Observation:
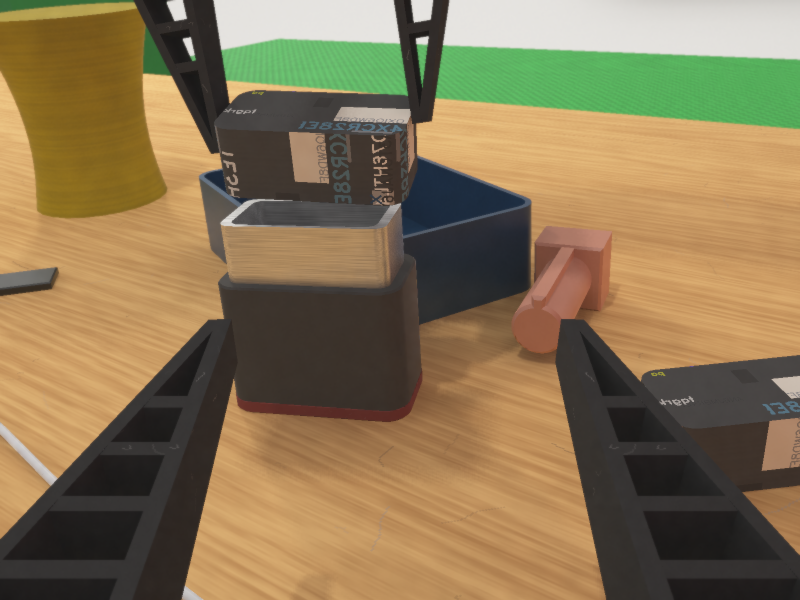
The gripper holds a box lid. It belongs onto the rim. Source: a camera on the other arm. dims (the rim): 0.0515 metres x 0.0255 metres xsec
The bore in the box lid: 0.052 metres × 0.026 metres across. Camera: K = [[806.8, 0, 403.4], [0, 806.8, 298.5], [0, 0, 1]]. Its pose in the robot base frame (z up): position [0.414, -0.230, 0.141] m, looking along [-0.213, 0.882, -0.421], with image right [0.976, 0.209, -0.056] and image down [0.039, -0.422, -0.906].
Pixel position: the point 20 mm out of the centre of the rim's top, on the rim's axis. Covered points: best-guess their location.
(304, 148)
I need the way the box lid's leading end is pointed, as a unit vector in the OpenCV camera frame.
[0.03, 0.81, 0.58]
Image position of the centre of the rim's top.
(311, 213)
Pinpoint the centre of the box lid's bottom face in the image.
(323, 178)
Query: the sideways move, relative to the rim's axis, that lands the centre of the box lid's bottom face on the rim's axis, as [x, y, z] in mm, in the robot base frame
[-1.8, -8.8, 0.0]
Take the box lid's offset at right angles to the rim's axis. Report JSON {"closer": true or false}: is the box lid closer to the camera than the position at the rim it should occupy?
{"closer": false}
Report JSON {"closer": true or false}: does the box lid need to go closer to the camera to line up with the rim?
{"closer": true}
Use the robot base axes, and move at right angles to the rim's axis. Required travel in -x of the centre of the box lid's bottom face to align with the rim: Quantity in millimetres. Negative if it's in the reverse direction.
+2
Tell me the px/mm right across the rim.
3.3
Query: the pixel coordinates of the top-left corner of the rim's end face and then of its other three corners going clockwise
(216, 225), (248, 199), (403, 201), (384, 229)
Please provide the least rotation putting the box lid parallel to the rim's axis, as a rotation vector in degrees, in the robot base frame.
[-10, -3, 0]
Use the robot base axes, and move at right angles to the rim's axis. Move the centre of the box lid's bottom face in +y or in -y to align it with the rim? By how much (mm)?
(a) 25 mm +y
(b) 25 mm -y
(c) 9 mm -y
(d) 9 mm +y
c
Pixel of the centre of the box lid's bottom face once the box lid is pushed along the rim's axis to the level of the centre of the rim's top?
(326, 204)
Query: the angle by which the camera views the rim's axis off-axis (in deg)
72°
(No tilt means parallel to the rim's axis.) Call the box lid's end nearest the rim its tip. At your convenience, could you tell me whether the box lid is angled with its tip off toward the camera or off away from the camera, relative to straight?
Away
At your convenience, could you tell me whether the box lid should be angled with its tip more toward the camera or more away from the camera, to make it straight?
Toward
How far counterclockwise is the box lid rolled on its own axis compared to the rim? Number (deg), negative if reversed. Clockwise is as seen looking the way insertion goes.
+2
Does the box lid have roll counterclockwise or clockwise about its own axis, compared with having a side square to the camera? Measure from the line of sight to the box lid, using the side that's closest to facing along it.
clockwise
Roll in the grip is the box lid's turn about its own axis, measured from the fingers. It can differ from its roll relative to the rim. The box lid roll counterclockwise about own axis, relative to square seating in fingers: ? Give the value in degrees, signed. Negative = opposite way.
-5
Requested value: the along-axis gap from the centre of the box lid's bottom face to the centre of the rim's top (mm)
8 mm
